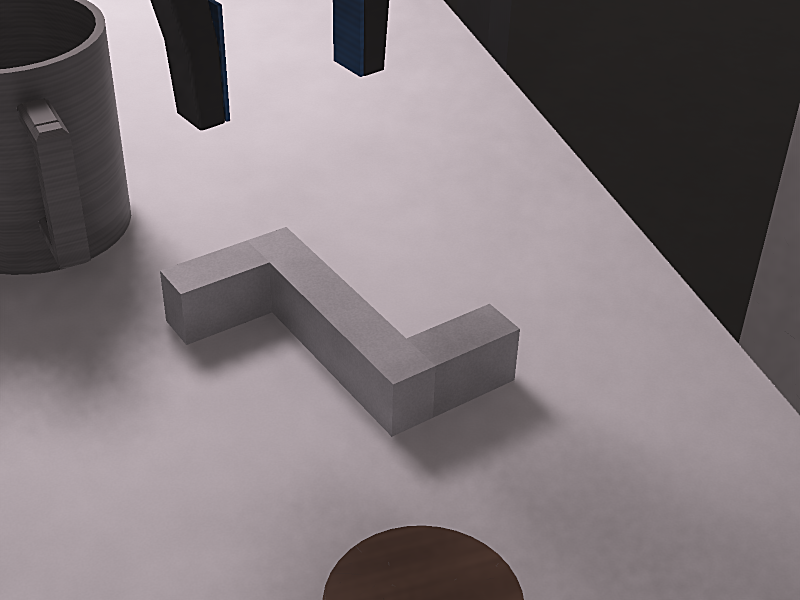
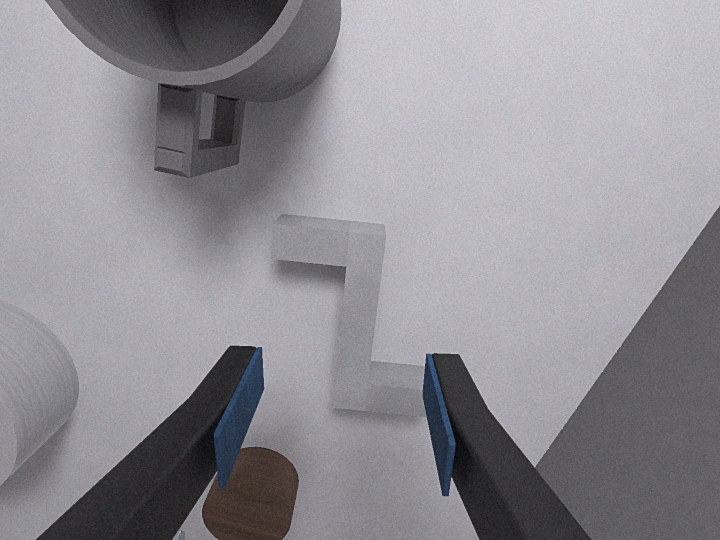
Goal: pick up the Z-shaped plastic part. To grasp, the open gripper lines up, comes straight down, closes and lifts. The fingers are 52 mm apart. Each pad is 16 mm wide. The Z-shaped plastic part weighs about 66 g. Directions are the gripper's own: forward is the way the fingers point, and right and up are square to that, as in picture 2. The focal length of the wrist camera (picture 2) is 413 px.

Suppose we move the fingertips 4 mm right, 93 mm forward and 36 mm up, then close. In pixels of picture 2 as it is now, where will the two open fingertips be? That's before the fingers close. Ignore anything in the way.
(311, 206) and (413, 210)

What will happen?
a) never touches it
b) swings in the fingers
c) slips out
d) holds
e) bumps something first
e

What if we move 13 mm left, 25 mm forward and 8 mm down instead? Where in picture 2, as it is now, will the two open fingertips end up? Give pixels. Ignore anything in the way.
(246, 349) and (380, 354)

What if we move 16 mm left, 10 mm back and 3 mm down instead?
(203, 392) and (374, 399)

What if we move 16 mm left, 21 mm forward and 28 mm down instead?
(238, 399) and (369, 404)

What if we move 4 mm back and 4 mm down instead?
(260, 385) and (424, 392)

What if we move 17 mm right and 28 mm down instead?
(316, 438) and (467, 444)

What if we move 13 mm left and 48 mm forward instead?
(259, 305) and (379, 310)

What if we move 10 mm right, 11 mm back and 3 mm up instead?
(287, 381) and (462, 388)

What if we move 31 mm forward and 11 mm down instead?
(283, 348) and (411, 353)
